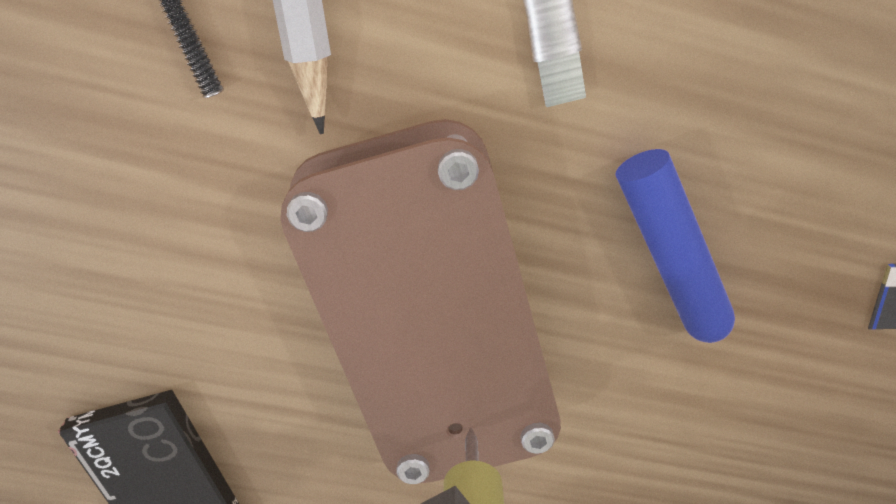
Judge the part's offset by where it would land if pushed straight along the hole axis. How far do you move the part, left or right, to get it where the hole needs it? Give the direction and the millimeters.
3.1 mm left
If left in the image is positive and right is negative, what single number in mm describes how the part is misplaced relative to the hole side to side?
-3.1 mm
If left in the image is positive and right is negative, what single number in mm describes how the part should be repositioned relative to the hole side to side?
+3.1 mm
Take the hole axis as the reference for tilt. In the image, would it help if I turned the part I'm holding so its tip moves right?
No
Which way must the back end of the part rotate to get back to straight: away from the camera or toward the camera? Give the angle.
Away from the camera, 4°
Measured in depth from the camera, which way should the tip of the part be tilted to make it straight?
Toward the camera
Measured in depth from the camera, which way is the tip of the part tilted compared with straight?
Away from the camera
